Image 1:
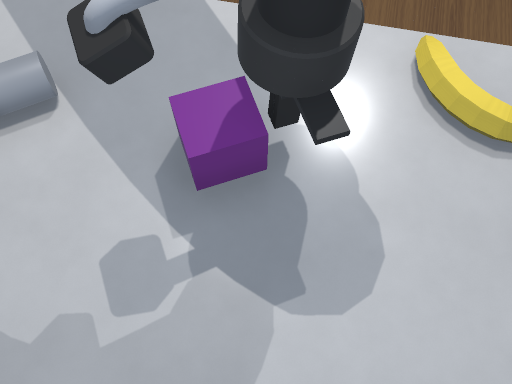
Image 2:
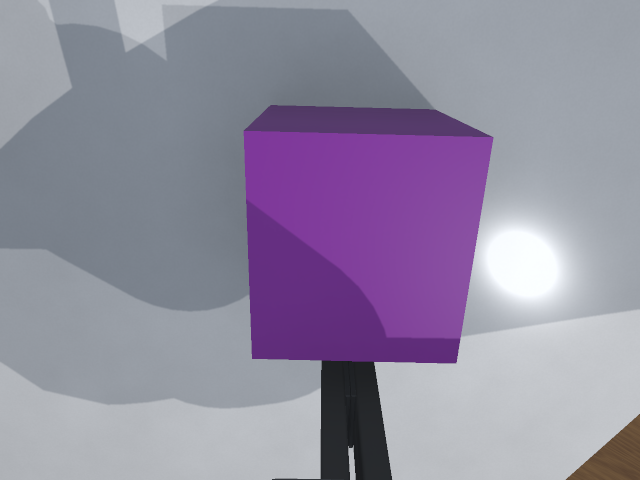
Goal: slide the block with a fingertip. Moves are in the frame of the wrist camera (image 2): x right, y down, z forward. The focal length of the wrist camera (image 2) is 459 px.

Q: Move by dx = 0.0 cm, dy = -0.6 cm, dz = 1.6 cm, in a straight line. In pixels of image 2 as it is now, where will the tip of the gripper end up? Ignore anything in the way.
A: (343, 334)

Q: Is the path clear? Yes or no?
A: Yes

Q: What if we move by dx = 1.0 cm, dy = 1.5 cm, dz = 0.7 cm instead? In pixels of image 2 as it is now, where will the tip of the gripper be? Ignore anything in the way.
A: (370, 396)
